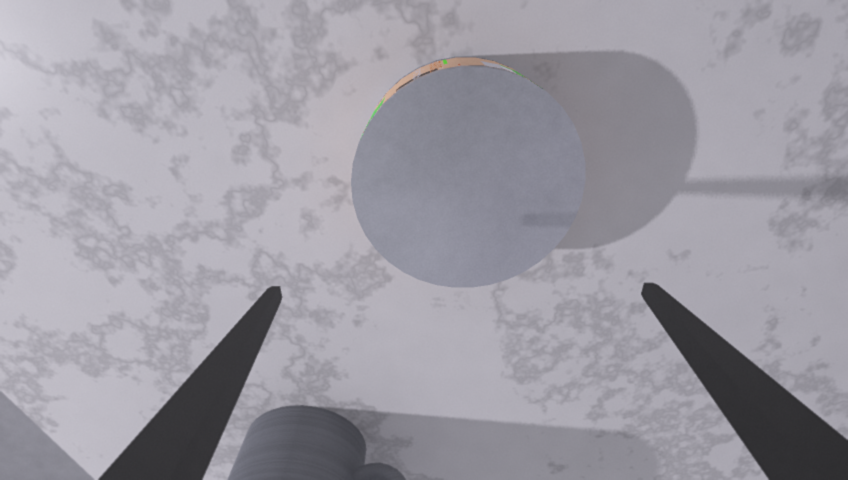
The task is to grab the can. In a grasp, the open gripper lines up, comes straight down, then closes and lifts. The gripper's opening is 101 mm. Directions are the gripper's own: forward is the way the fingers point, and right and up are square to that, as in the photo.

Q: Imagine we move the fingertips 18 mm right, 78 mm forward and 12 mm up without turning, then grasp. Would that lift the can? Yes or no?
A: No

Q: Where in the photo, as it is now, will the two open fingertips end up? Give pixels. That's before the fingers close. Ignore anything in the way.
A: [370, 161] and [608, 158]

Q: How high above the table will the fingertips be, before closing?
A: 4 mm

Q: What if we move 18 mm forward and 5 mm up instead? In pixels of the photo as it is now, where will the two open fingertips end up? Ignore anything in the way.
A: [295, 246] and [620, 243]

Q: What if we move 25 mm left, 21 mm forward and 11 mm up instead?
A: [213, 226] and [538, 222]

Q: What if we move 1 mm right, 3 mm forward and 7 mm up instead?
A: [284, 263] and [647, 259]
